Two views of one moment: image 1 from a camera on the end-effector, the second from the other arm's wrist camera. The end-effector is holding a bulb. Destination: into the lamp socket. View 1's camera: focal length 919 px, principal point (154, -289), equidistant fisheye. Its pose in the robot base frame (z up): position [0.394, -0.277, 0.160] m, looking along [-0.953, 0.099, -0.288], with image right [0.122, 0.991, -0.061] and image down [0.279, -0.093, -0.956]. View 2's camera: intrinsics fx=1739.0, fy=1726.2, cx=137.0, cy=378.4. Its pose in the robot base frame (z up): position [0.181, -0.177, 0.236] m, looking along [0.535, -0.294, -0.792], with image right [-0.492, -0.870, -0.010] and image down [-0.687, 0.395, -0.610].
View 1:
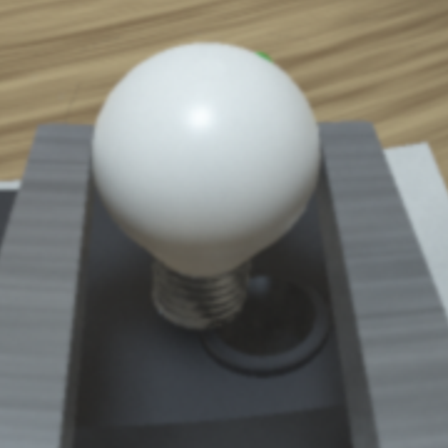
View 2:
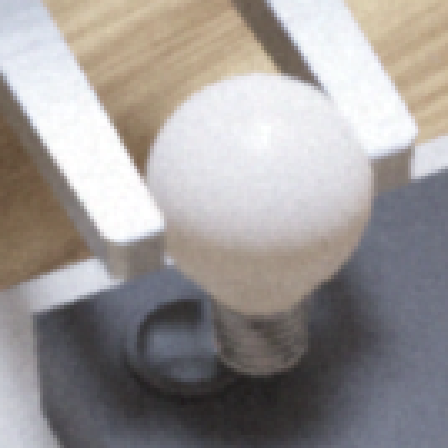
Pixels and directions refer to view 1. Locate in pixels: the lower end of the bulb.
(199, 295)
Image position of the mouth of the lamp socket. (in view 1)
(263, 315)
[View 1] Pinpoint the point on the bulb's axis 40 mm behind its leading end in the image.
(207, 103)
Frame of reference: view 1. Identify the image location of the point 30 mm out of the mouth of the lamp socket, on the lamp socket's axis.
(266, 181)
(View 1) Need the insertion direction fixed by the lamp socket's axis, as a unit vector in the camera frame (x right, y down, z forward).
[0.06, 0.96, 0.29]
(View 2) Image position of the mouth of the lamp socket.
(189, 338)
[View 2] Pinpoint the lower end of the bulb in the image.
(260, 338)
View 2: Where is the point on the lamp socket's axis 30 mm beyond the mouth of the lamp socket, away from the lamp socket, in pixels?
(192, 192)
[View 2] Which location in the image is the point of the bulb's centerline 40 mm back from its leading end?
(258, 140)
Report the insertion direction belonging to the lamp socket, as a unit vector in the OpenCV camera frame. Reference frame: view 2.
[0.01, 0.61, 0.79]
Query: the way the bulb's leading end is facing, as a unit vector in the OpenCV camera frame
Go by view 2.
[0.06, 0.60, 0.80]
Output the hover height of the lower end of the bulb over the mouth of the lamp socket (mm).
1 mm
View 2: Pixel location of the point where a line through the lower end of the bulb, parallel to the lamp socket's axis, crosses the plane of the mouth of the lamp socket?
(260, 340)
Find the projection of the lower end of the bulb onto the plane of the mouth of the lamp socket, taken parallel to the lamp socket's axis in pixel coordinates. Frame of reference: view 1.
(200, 297)
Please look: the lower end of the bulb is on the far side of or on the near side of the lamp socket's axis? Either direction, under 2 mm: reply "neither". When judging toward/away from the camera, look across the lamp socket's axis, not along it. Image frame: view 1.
Far side
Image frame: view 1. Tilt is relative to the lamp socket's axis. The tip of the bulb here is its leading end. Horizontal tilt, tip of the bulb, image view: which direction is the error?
Left
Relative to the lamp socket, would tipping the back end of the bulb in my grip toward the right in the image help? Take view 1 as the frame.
No
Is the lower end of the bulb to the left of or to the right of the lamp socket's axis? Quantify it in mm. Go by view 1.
Left, 9 mm
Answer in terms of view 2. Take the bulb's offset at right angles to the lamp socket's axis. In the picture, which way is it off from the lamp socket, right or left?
right
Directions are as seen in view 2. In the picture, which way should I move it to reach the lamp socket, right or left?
left
